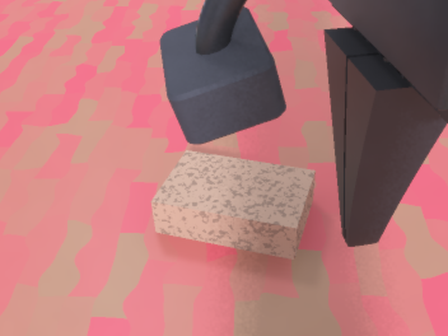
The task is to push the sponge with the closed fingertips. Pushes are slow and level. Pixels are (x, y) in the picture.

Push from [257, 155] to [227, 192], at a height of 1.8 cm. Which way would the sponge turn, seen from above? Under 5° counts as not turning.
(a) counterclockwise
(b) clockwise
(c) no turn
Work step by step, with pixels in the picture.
In the picture, it goes mostly down.
The center of mass is at [236, 201].
The push's line passes left of the center of mass.
Pushing down, left of the center of mass, turns it counterclockwise.
Answer: a
